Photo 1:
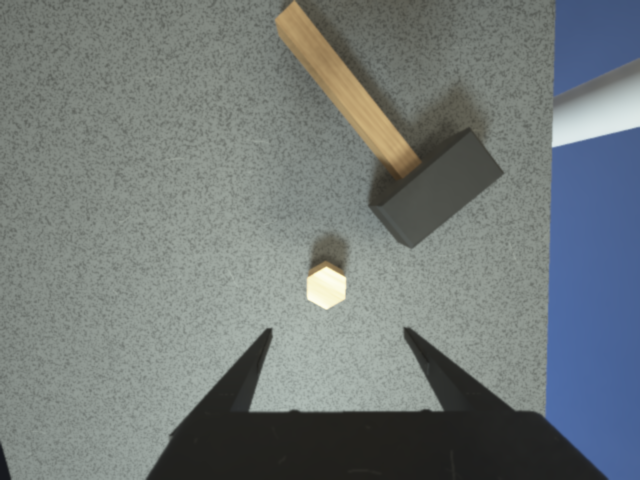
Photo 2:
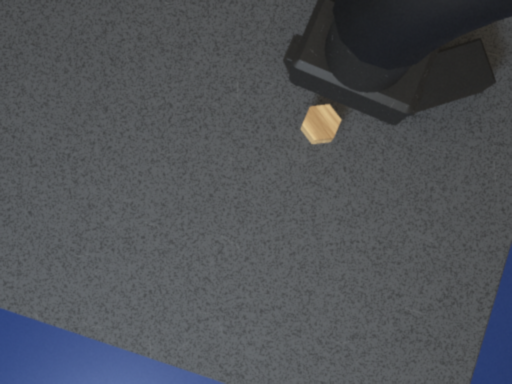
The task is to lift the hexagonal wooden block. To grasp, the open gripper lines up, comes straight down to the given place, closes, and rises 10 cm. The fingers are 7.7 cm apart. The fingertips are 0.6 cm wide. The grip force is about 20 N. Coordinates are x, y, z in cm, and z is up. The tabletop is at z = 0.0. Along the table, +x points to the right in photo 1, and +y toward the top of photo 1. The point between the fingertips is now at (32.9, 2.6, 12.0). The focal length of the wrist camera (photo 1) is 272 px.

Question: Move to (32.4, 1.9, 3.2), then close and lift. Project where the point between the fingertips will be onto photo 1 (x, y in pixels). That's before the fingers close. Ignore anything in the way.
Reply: (327, 293)

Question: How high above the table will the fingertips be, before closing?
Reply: 3.2 cm

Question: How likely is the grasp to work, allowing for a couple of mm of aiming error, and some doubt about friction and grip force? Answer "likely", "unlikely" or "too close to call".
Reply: unlikely
